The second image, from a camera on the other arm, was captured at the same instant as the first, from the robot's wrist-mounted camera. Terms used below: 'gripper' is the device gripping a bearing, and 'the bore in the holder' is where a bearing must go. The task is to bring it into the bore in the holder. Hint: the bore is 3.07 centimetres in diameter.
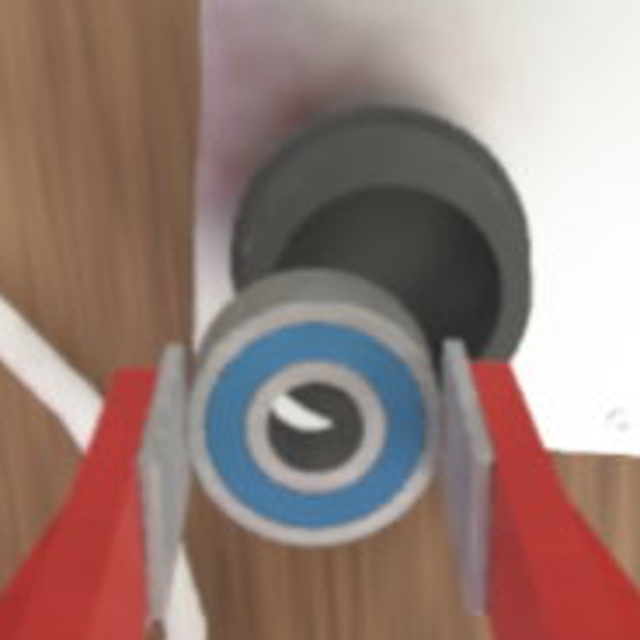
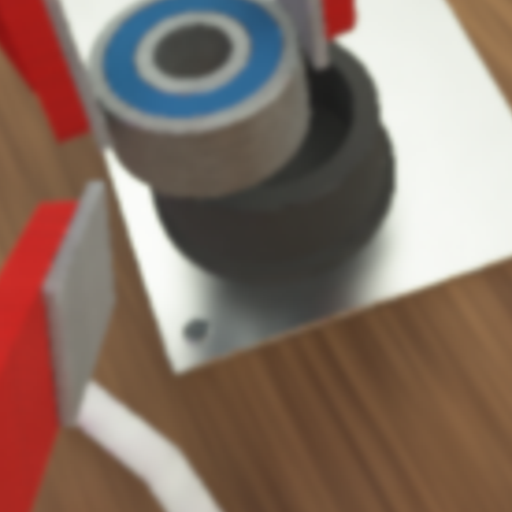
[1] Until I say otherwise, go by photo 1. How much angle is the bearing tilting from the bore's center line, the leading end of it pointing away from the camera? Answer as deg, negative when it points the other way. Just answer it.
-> 3
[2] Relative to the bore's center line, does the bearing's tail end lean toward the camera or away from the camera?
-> toward
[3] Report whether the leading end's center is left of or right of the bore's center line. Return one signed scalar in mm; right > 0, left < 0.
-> -10.4
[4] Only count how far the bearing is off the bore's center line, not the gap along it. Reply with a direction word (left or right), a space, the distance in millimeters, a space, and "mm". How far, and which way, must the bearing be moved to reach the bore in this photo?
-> right 10.4 mm
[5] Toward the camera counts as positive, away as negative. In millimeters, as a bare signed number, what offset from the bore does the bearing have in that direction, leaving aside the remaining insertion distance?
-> -6.4
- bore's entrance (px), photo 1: (386, 298)
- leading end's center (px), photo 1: (312, 386)
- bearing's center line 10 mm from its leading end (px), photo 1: (314, 415)
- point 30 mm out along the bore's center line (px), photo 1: (401, 392)
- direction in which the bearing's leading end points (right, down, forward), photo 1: [-0.02, -0.33, 0.94]
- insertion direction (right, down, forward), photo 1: [0.00, -0.39, 0.92]
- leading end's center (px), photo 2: (208, 118)
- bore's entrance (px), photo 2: (261, 112)
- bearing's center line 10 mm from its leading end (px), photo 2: (197, 71)
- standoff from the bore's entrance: 11.8 mm
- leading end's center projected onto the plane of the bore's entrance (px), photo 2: (219, 165)
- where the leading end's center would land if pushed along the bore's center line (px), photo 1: (312, 350)
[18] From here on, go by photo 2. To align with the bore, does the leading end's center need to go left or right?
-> right
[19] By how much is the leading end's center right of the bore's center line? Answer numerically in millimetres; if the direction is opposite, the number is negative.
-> -8.3
